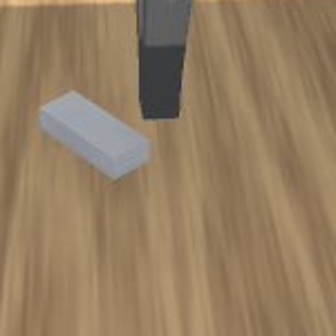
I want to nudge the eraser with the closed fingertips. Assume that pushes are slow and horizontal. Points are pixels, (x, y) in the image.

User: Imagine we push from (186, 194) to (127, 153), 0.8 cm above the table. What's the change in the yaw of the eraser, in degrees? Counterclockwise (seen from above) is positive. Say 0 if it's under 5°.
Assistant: 0

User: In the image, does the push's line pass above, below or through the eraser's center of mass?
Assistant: Through it

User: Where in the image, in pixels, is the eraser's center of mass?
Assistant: (93, 133)
